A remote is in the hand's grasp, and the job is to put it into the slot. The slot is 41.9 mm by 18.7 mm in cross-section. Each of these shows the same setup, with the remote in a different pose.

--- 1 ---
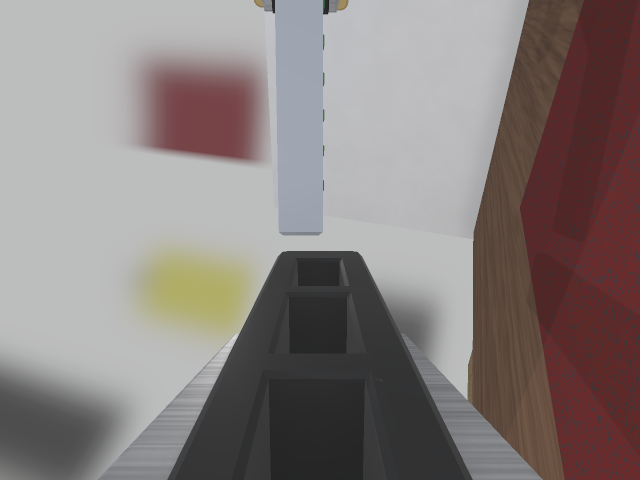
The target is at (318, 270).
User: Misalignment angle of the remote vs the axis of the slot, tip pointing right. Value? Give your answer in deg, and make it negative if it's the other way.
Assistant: 0
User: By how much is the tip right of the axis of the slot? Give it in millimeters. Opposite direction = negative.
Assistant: -6.6
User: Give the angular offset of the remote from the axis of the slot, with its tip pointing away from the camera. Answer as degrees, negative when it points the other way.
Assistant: 0
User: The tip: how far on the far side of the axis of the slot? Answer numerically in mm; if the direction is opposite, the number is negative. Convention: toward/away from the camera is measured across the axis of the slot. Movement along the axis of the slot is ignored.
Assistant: 0.7
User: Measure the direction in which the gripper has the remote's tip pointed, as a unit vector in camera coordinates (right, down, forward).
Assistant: [0.00, 0.99, 0.17]
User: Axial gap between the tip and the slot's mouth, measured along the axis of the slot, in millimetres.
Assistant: 16.5 mm

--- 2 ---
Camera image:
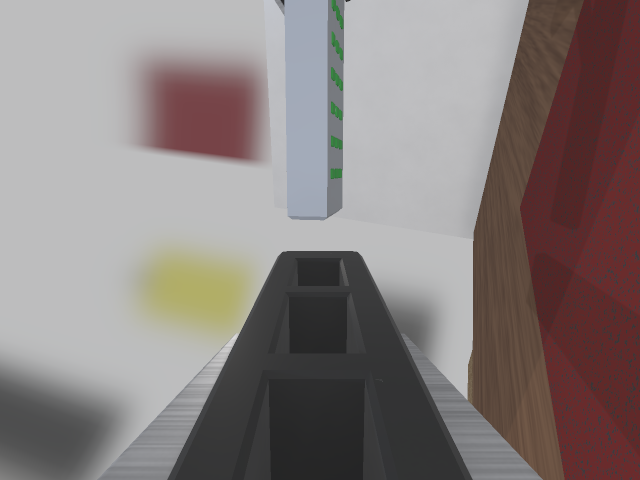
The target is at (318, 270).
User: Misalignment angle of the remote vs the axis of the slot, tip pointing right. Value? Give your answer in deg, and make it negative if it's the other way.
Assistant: 0
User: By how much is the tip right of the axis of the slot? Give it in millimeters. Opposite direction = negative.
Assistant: -0.3
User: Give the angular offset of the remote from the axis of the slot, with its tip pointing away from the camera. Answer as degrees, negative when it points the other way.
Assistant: 0
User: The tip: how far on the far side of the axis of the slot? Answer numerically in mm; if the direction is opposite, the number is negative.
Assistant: 12.0
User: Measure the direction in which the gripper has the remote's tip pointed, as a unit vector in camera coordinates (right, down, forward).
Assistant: [0.00, 0.99, 0.17]
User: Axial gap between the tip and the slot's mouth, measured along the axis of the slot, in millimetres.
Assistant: 20.6 mm

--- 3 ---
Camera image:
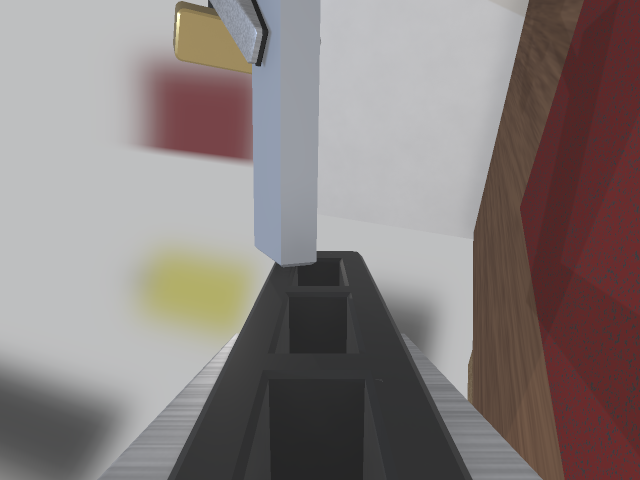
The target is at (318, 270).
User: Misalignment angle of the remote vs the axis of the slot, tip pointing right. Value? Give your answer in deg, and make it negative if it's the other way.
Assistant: -1
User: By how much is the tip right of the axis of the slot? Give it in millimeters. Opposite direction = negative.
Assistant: -14.7
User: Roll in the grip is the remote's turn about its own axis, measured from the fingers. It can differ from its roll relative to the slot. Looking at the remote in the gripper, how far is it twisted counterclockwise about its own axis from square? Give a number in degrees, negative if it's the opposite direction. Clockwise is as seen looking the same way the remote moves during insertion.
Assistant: 0
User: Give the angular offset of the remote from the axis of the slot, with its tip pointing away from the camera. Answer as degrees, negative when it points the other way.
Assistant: 1
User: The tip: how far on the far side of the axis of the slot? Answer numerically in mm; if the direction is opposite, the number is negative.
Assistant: 18.9
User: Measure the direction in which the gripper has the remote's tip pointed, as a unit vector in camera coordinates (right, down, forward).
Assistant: [-0.02, 0.98, 0.19]
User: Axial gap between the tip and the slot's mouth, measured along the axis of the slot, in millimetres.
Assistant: 1.6 mm

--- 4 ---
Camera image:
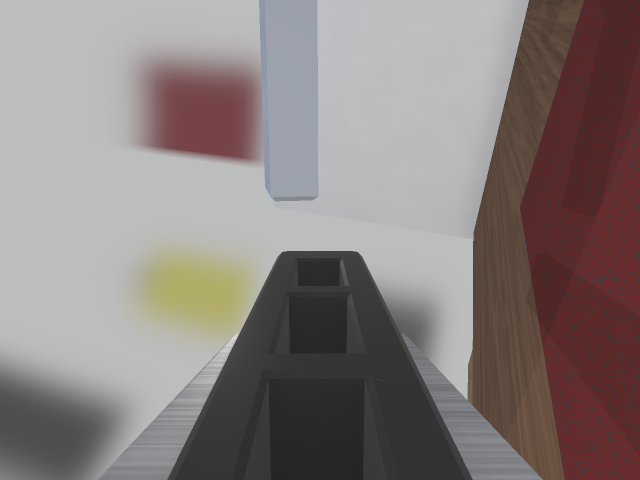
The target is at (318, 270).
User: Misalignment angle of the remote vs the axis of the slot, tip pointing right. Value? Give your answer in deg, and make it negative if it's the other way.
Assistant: 0
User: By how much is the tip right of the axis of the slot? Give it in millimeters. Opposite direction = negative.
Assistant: -11.1
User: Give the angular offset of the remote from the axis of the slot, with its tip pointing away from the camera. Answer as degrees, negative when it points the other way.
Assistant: 3
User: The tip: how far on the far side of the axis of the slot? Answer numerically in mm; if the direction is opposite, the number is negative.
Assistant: -7.9
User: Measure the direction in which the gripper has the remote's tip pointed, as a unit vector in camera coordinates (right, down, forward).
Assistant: [0.00, 0.98, 0.22]
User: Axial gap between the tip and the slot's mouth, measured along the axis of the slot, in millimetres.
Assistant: 30.0 mm

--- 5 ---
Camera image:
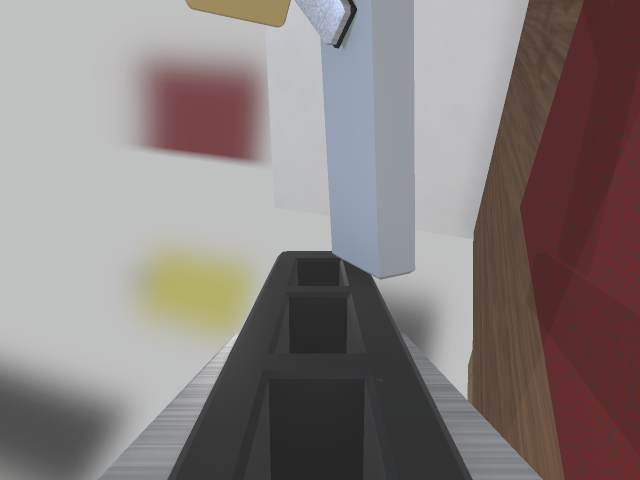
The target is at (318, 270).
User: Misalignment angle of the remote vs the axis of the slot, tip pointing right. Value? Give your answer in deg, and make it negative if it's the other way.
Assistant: 3
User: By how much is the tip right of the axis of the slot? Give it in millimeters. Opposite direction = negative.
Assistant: 20.3
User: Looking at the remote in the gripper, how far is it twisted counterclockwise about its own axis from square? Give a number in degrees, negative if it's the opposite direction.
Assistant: -7
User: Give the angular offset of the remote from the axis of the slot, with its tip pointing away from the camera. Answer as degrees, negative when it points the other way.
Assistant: 4
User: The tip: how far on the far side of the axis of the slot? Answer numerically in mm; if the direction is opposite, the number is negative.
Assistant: 1.4
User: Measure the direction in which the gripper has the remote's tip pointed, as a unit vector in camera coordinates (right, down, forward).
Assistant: [0.06, 0.97, 0.24]
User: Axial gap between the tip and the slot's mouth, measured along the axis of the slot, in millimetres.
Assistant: 2.3 mm

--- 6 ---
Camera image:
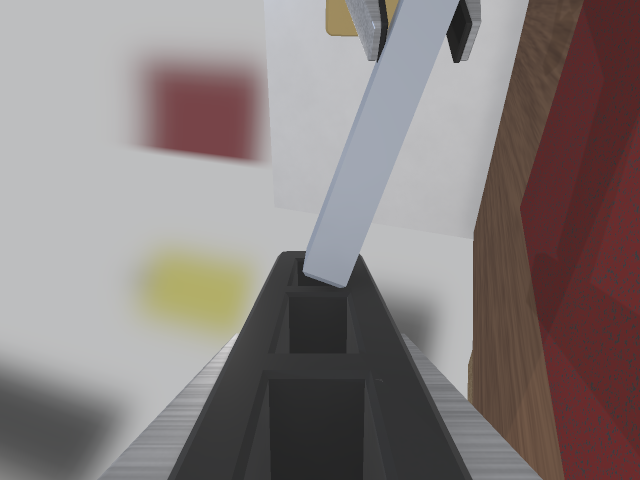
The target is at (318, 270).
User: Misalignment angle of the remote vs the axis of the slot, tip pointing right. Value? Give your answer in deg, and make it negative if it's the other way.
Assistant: -20
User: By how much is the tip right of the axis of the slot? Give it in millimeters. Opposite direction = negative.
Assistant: 1.6
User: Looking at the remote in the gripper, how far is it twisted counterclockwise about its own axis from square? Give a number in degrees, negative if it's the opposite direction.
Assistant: 0
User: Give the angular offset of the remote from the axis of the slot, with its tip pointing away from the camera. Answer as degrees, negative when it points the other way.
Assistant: 0
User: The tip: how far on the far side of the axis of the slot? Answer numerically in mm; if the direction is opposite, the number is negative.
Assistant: -8.5
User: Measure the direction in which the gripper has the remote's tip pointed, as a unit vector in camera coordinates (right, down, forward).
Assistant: [-0.35, 0.92, 0.17]
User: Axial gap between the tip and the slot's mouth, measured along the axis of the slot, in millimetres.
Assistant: 2.6 mm
